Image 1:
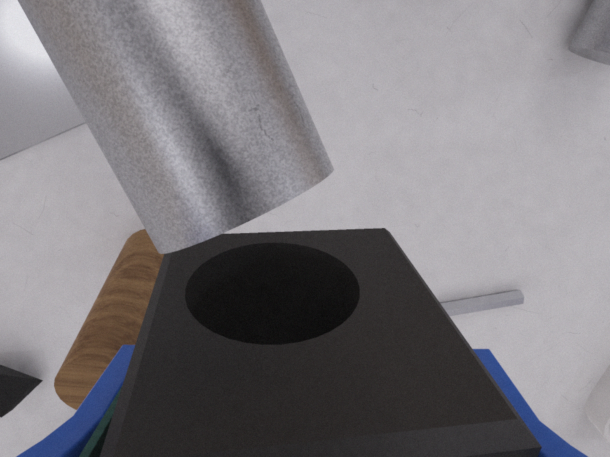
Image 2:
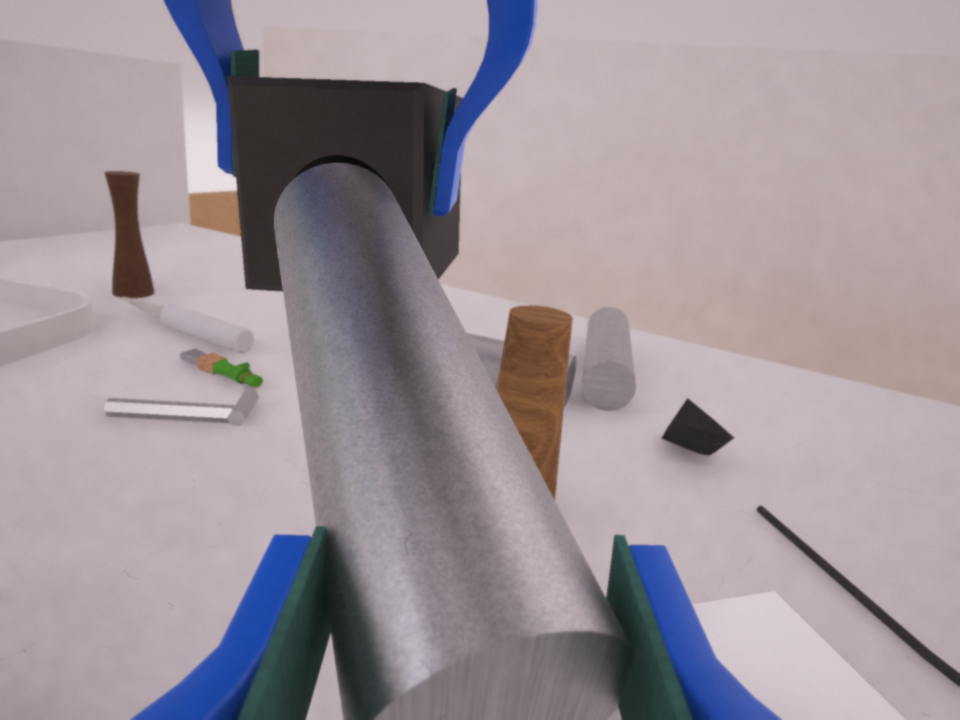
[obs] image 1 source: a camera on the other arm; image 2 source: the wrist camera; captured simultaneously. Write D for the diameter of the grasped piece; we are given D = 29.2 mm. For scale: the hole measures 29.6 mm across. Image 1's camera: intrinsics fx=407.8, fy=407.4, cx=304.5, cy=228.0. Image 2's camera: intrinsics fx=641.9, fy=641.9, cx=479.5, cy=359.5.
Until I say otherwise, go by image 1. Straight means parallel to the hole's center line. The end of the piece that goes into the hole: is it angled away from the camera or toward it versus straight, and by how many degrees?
Toward the camera, 16°
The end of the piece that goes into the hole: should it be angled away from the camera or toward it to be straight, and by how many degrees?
Away from the camera, 16°
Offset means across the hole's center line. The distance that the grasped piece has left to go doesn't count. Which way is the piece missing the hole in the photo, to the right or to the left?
It's missing it to the left.
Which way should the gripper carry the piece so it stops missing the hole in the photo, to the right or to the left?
It should carry it to the right.
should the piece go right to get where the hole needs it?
yes
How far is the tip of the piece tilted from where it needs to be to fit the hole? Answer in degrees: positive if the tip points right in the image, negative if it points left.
+25°
